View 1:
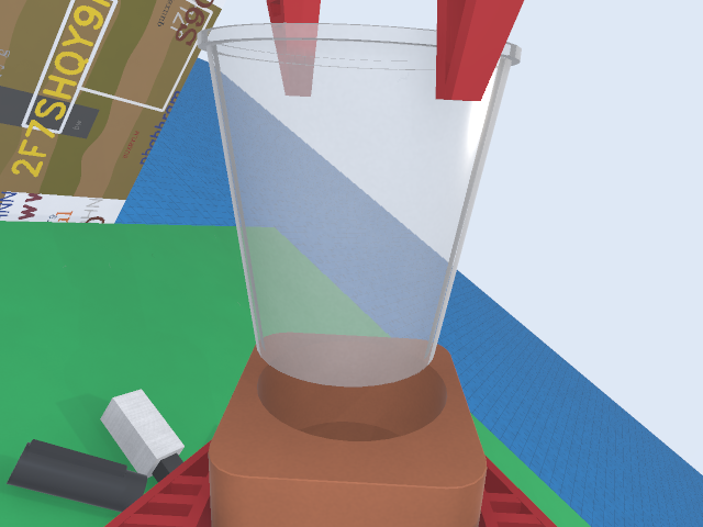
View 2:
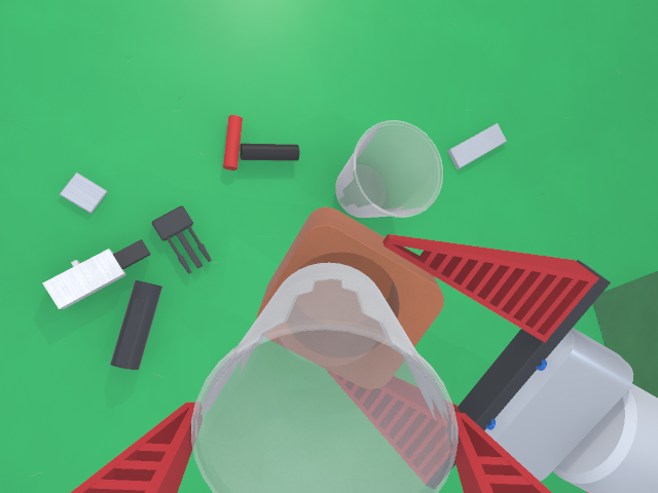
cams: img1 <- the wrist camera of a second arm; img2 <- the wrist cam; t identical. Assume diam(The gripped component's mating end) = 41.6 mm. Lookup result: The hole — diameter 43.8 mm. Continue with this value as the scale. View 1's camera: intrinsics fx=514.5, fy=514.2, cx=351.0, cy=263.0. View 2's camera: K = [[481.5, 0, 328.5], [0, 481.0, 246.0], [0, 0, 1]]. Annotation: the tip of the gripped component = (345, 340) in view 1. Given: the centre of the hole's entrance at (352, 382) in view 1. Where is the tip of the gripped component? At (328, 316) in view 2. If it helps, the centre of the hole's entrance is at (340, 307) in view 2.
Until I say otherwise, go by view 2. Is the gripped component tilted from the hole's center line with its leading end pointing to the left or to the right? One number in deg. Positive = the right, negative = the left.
0

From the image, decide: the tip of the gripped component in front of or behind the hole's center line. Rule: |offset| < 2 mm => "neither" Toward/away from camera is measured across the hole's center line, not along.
neither
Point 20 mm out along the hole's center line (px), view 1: (356, 302)
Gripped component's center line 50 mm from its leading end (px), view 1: (356, 120)
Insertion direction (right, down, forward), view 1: [-0.05, 0.95, 0.30]
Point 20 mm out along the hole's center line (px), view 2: (341, 333)
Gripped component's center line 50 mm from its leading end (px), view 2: (325, 405)
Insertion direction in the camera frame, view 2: [0.02, -0.32, 0.95]
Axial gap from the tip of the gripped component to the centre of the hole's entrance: 9 mm
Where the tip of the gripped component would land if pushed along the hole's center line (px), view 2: (329, 306)
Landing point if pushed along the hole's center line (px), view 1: (344, 373)
